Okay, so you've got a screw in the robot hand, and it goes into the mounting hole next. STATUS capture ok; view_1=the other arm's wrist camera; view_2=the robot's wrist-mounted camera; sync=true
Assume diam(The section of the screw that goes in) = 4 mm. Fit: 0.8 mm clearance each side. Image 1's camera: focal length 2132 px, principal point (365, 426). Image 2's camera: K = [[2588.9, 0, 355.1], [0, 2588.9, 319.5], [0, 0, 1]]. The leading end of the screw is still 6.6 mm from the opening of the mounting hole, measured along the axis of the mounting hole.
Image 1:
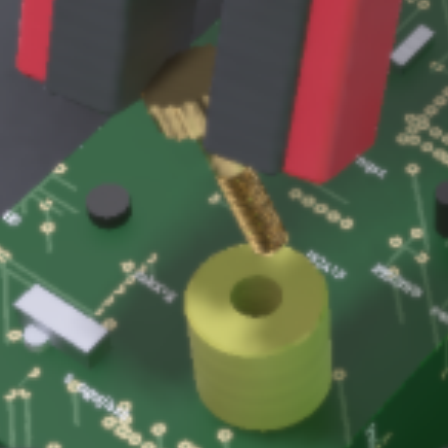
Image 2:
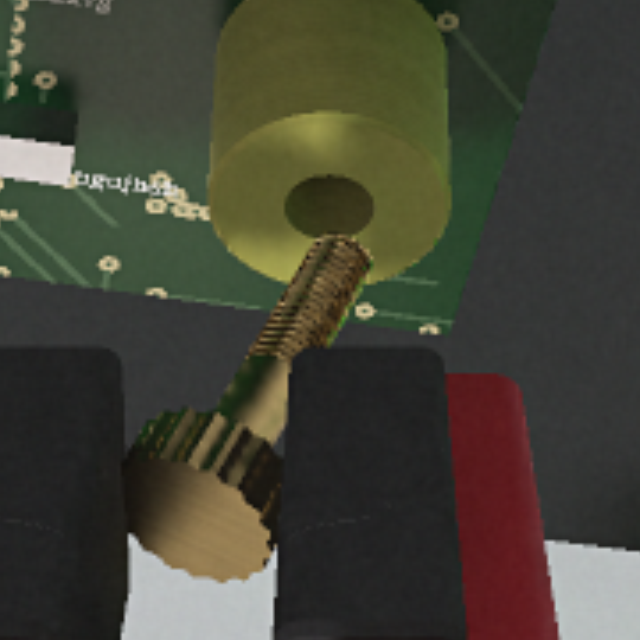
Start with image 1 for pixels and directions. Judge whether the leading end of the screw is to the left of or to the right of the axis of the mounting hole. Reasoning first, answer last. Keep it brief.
Tip at (270, 243), mounting hole at (256, 296)
Gap along the axis ≈ 6.6 mm
Pushed straight in, it lands at (274, 283)
Its miss has a component of 18.8 px to the right
Scale that way ≈ 9.49 px/mm
Offset = 18.8 / 9.49 = 2.0 mm
Final answer: Right
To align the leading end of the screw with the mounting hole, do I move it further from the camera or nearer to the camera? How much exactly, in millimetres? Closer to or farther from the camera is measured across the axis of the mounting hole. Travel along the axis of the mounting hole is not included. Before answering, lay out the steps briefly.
Image 1: tip at (270, 243), mounting hole at (256, 296)
Image 2: tip at (343, 256), mounting hole at (329, 208)
Let g be the gap along the axis, d the offset away from image 1's camera, and s the offset to the right in image 1
s ≈ 2.0 mm
In image 1 it looks 5.2 mm out along the axis: 0.61 g + 0.79 d - 0.01 s = 5.2
In image 2 it looks 2.9 mm out along the axis: 0.69 g - 0.61 d - 0.39 s = 2.9
Solving: g = 6.6 mm, d = 1.5 mm
Final answer: 1.5 mm nearer
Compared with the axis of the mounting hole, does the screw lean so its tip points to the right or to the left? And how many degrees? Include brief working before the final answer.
Tip at (270, 243)
20 mm back along its center line: (194, 93)
If it were straight, that would be at (259, 110)
The difference has a component of 63.6 px to the left
At about 10.42 px/mm, that's 63.6 / 10.42 = 6.1 mm
Its back end leans asin(6.1 / 20) = 18° that way, so its tip points to the right
Final answer: 18 deg right
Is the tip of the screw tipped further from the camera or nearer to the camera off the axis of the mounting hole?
Nearer
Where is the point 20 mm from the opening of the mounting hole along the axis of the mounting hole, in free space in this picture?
(244, 169)
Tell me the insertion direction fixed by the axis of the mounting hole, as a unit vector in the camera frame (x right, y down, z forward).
[0.02, 0.56, 0.83]
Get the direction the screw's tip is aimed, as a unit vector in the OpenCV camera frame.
[0.34, 0.67, 0.66]
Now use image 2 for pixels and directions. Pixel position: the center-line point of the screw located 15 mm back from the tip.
(242, 430)
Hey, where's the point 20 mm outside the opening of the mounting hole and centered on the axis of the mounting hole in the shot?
(326, 453)
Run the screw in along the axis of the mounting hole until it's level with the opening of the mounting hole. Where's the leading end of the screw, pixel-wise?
(343, 180)
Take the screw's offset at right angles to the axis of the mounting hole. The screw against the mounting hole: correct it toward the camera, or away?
away
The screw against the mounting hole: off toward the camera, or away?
toward the camera
